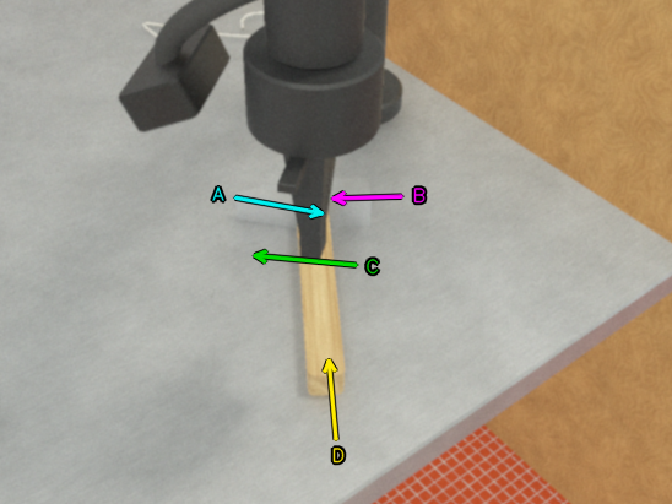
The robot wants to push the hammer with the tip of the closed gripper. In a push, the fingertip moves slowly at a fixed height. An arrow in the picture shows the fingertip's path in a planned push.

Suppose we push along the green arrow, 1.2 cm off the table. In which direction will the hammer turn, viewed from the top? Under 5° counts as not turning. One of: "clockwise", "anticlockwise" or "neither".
clockwise
